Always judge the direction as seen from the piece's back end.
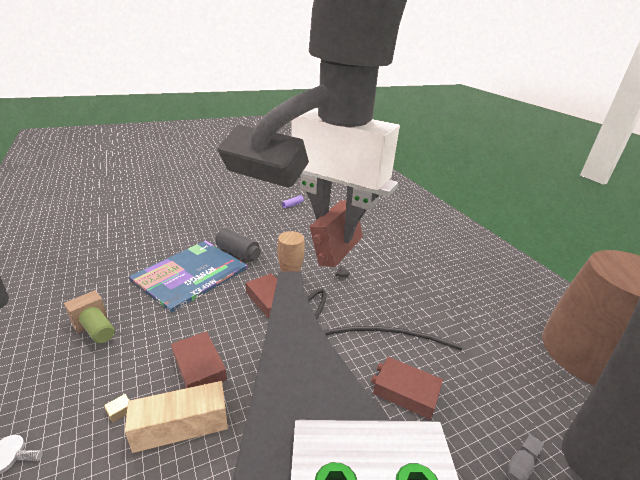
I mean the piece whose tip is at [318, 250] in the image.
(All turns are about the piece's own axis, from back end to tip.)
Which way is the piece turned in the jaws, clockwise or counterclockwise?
clockwise
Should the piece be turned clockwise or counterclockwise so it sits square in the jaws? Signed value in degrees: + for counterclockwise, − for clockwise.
+17
